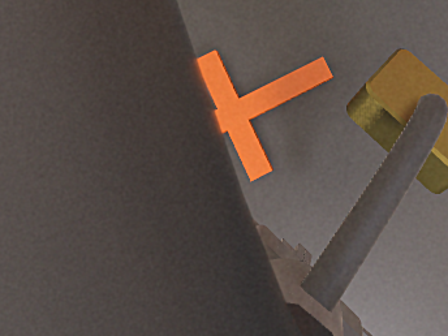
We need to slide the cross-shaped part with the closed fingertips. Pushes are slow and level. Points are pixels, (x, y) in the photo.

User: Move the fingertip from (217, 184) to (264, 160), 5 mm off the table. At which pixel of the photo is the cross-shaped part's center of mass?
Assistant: (233, 114)

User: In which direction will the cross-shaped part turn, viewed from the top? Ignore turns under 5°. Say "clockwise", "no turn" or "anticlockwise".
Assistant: anticlockwise
